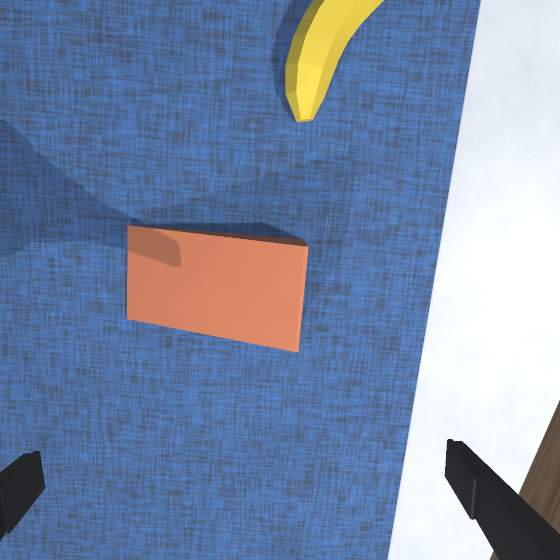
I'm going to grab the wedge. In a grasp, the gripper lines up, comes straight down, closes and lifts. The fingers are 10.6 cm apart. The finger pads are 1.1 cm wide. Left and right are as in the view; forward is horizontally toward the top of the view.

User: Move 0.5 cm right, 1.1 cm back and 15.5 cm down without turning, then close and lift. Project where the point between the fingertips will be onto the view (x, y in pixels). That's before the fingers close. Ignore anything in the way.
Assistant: [271, 323]

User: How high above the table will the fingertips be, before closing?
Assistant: 0.0 cm

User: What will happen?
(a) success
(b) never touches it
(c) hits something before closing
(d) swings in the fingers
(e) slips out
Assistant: c
